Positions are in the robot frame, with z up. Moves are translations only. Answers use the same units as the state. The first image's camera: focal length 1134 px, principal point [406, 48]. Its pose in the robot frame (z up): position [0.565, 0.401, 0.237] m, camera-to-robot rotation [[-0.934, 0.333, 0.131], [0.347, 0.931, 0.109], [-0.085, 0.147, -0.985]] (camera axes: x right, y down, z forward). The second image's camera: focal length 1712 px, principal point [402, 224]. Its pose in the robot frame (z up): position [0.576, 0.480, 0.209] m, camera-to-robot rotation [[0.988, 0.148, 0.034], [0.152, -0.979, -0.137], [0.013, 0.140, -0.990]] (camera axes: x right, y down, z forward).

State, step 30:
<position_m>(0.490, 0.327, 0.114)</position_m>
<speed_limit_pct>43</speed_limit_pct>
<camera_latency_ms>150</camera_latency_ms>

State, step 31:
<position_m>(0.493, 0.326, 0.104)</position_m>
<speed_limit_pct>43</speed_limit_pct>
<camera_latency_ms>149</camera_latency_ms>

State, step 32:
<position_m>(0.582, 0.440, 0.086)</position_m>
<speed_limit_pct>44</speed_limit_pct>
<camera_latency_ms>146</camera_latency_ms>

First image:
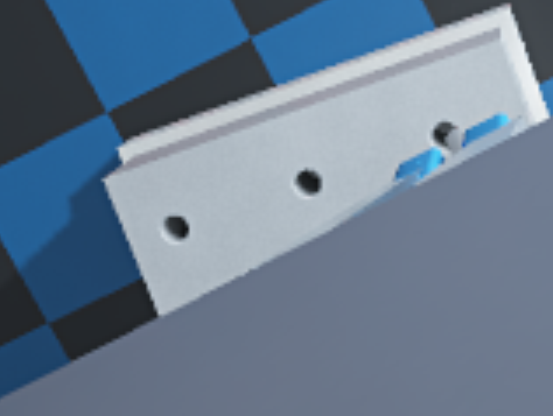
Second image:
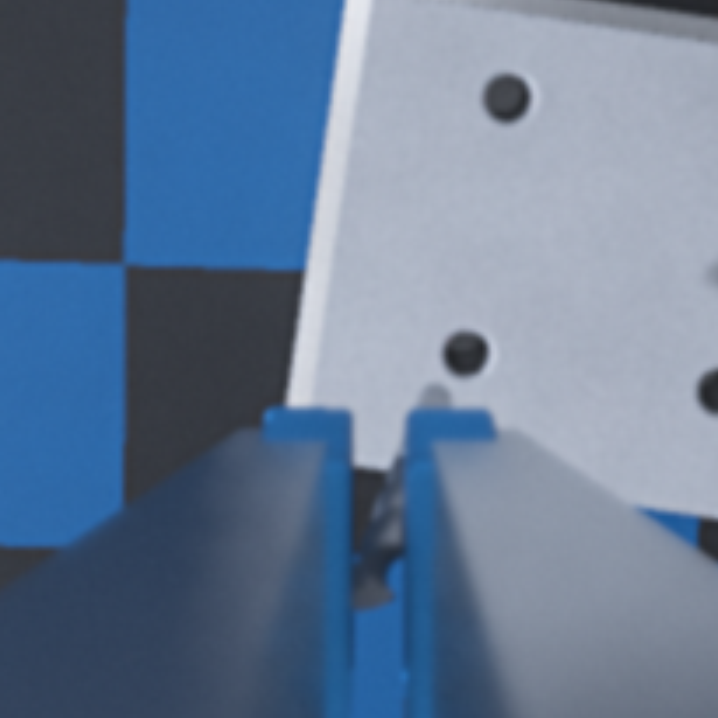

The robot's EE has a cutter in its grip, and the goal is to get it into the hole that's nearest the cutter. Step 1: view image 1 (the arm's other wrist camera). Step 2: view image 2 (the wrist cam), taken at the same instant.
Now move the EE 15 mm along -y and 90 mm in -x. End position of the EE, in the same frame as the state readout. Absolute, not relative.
(0.492, 0.425, 0.086)
